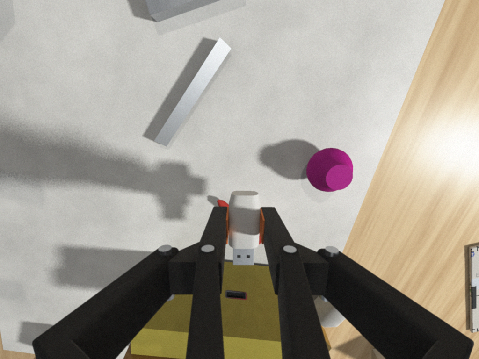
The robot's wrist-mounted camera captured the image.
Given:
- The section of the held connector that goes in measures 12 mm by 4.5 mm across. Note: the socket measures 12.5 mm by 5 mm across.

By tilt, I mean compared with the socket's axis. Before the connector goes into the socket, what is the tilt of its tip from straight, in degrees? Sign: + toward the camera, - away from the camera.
+2.4°

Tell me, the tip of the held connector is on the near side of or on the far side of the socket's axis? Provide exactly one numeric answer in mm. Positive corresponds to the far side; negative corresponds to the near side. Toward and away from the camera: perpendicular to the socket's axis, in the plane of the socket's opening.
-7.0

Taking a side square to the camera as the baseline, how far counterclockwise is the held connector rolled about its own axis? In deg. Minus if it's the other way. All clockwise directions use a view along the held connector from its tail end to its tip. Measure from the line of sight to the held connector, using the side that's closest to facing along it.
2.4

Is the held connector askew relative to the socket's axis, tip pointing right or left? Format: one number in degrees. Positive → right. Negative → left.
7.1

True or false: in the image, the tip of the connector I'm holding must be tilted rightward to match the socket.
False

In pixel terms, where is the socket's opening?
[236, 295]

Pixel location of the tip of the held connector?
[243, 262]

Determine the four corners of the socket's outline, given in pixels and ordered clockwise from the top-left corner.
[226, 291], [245, 293], [245, 299], [226, 297]

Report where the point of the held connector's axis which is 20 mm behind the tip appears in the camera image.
[243, 231]

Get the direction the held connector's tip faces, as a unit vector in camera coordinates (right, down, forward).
[-0.02, 0.97, 0.26]

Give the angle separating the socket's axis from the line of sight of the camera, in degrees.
45.5

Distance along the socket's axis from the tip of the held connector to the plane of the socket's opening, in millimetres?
30.9 mm

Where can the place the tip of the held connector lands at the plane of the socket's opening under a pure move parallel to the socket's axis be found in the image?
[236, 303]
